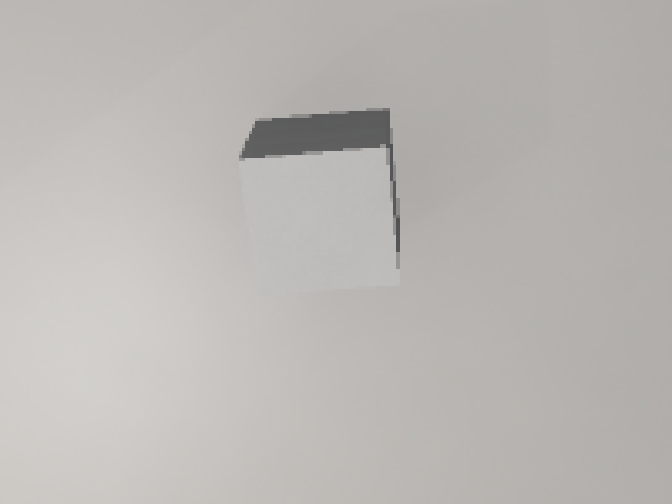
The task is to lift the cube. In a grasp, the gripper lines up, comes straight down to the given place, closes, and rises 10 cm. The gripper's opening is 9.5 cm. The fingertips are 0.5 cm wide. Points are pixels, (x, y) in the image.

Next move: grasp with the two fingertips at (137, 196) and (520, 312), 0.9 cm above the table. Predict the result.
It slips out as the fingers close.
